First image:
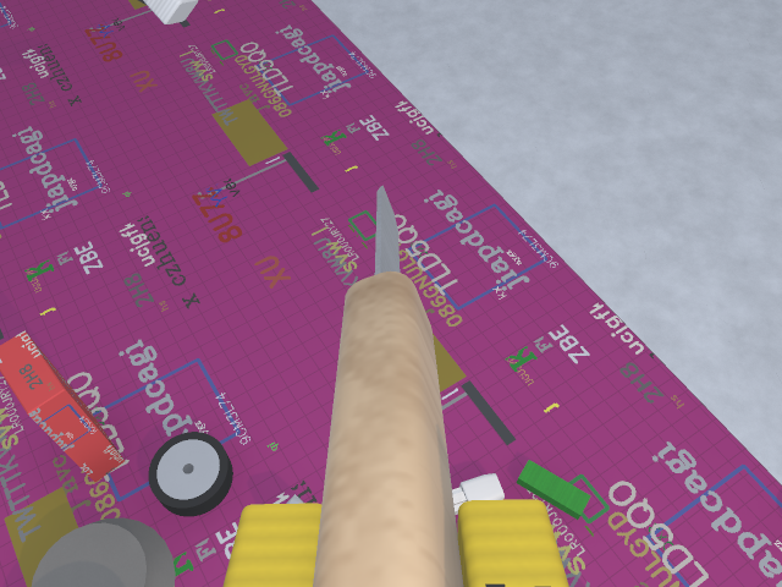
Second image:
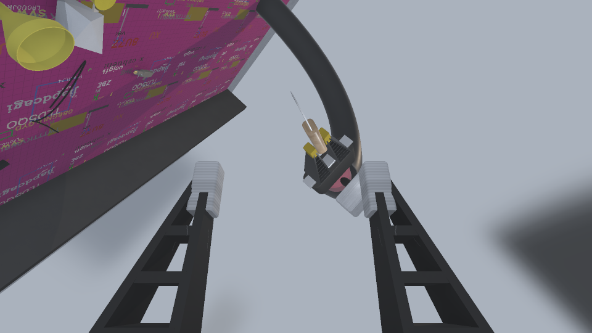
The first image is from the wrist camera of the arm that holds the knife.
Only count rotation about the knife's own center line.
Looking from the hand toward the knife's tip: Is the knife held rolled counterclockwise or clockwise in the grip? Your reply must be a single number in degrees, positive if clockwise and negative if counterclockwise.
-20
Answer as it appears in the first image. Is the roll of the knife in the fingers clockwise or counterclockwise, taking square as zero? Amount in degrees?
20° counterclockwise
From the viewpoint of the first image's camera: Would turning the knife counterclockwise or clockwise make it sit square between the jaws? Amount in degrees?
20° clockwise
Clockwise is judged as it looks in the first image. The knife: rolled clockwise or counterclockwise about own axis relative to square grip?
Counterclockwise
